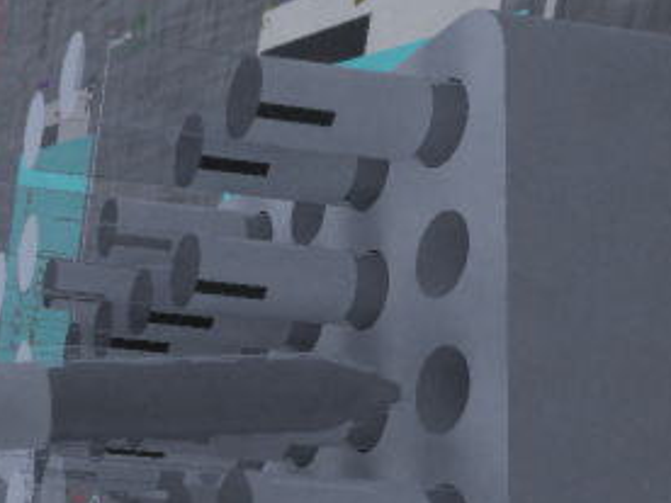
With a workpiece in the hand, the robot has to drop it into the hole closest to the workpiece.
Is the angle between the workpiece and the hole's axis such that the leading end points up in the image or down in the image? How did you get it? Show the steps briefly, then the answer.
Leading end at (402, 392)
50 mm back along its center line: (61, 404)
If it were straight, that would be at (68, 359)
The difference has a component of 45.5 px down in the image
At about 7.13 px/mm, that's 45.5 / 7.13 = 6.4 mm
Its back end leans asin(6.4 / 50) = 7° that way, so its leading end points up in the image
Final answer: Up

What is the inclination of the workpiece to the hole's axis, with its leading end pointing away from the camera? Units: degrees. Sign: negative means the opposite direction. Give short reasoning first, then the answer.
If it were straight, the workpiece would be seen about 59° from end-on
It's seen about 62° from end-on
Its back end leans 62 - 59 = 3° farther from the camera, so its leading end points closer to the camera
Final answer: -3

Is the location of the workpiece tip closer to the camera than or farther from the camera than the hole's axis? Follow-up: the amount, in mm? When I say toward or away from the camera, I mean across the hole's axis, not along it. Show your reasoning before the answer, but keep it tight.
Leading end at (402, 392), hole at (441, 390)
Gap along the axis ≈ 7.4 mm
Pushed straight in, it lands at (449, 396)
Its miss has a component of 8.8 px closer to the camera
Scale that way ≈ 4.04 px/mm
Offset = 8.8 / 4.04 = 2.2 mm
Final answer: 2.2 mm closer

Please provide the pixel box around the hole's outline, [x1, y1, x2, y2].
[415, 344, 469, 435]

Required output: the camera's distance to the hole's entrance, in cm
19.4 cm

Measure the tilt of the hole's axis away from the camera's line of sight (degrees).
58

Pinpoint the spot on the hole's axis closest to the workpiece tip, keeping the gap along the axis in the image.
(394, 385)

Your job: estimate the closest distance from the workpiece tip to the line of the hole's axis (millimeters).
2.3
